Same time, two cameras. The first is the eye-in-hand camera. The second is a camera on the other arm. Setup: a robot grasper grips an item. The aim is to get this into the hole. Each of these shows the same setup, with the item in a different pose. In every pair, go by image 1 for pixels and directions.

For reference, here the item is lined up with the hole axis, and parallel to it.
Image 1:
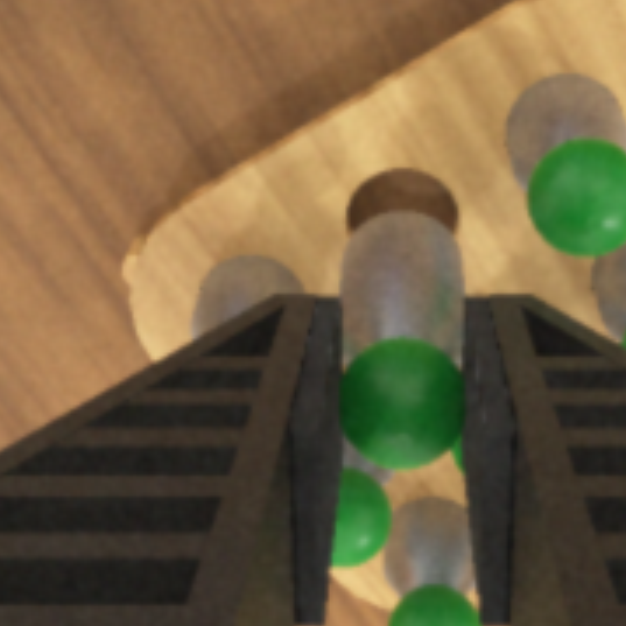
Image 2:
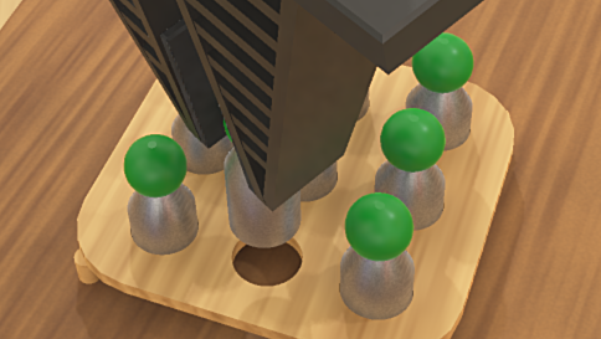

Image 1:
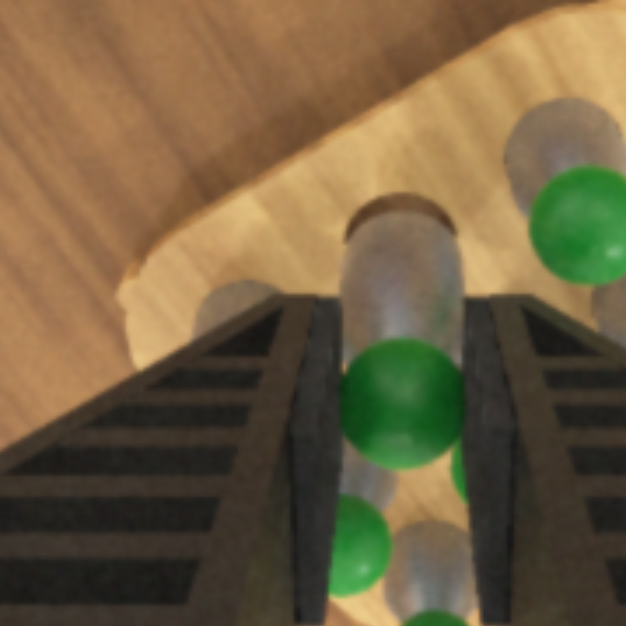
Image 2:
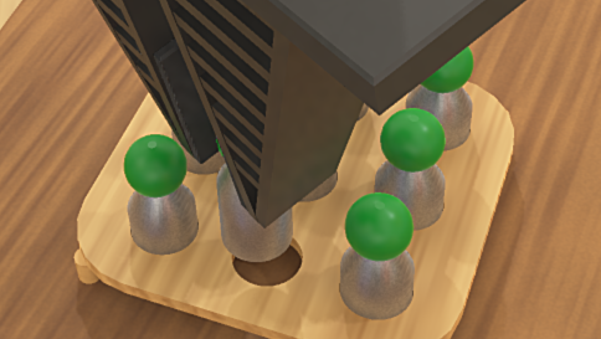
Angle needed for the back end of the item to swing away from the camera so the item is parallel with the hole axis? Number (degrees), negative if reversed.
0

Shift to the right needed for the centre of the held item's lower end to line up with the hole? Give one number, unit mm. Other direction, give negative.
-0.1
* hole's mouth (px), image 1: (401, 245)

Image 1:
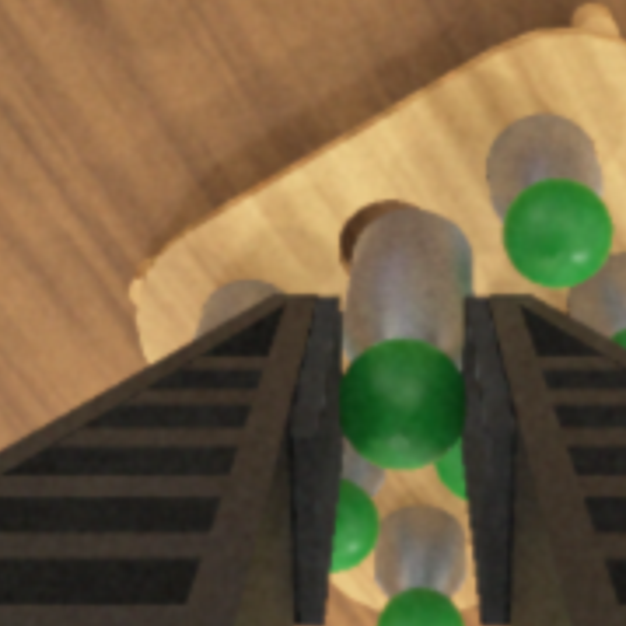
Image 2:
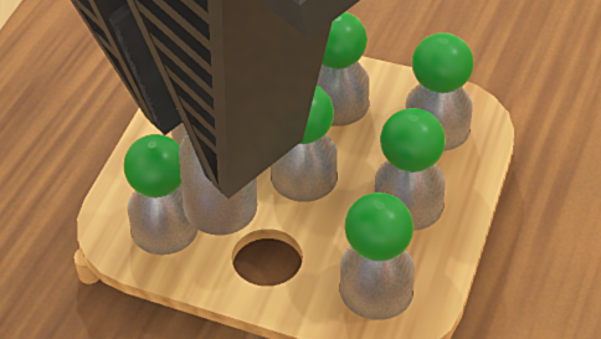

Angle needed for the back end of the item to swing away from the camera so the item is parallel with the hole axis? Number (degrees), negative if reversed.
-1

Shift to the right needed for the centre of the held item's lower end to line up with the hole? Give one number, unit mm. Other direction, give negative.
-2.8
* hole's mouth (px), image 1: (390, 248)

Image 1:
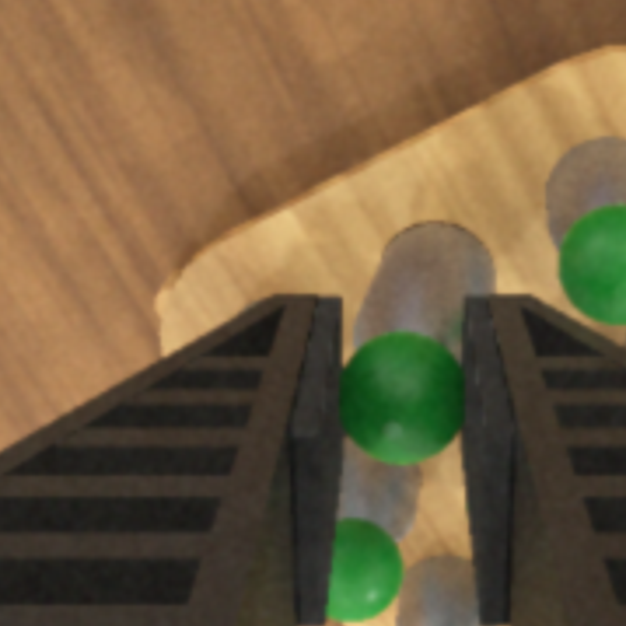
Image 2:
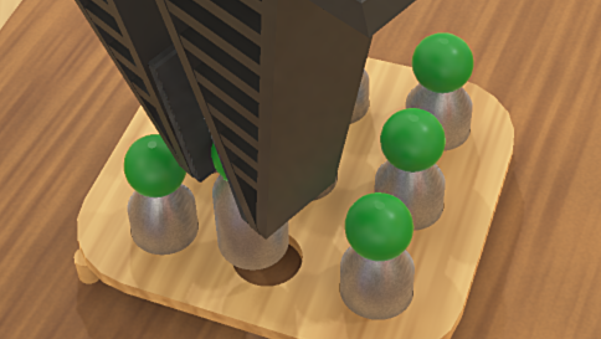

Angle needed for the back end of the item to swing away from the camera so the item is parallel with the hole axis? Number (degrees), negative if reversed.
2

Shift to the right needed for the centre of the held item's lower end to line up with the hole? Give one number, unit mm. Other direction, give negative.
-0.2
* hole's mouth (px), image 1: (436, 274)
